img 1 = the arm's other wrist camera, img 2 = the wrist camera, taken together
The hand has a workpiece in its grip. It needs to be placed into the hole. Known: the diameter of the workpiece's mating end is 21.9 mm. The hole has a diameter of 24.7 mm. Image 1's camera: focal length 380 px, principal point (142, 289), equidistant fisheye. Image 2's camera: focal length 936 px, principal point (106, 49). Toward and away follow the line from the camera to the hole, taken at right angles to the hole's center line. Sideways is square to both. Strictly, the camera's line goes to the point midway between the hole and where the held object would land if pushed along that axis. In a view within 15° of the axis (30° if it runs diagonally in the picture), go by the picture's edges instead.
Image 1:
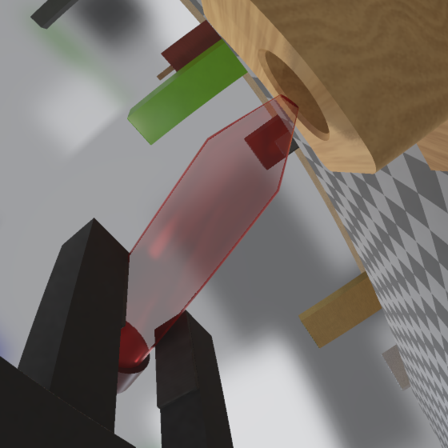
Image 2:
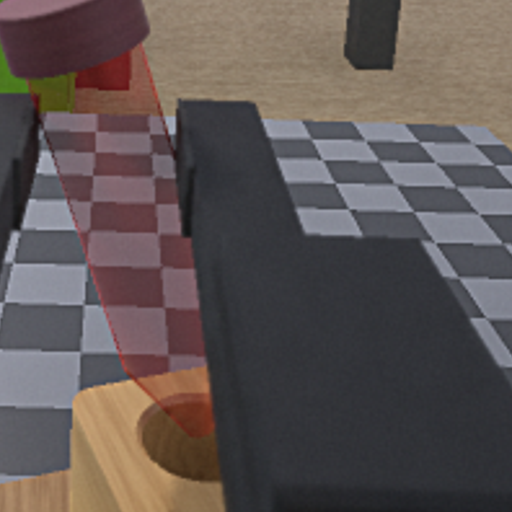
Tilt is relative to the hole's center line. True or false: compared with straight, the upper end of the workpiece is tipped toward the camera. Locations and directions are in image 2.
True

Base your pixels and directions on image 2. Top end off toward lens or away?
toward

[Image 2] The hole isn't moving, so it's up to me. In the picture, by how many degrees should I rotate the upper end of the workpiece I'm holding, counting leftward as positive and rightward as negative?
-18°
